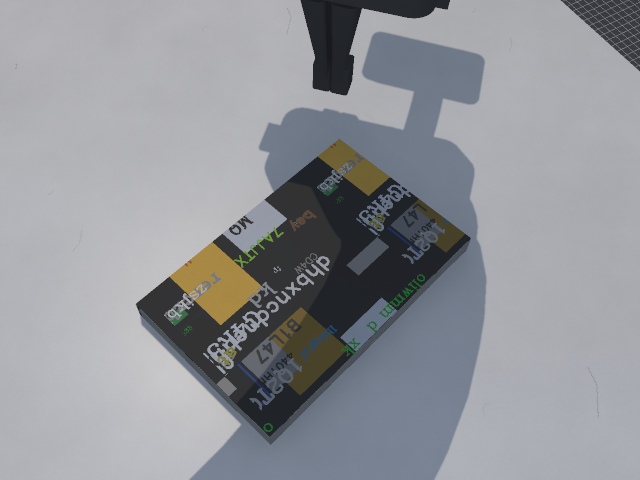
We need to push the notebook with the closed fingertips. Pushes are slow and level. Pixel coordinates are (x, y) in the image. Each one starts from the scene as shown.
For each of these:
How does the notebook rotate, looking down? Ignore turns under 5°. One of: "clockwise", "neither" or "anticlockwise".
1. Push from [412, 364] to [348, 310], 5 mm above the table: neither
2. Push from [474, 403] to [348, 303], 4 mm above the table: neither
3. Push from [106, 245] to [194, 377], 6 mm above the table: anticlockwise
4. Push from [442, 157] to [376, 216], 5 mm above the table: neither
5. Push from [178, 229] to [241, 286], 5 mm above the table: anticlockwise
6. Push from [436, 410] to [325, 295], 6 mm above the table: neither
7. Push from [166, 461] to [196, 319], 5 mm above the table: clockwise
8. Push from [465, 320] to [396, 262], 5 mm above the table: anticlockwise
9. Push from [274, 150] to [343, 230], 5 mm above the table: clockwise
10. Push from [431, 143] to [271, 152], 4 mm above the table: anticlockwise
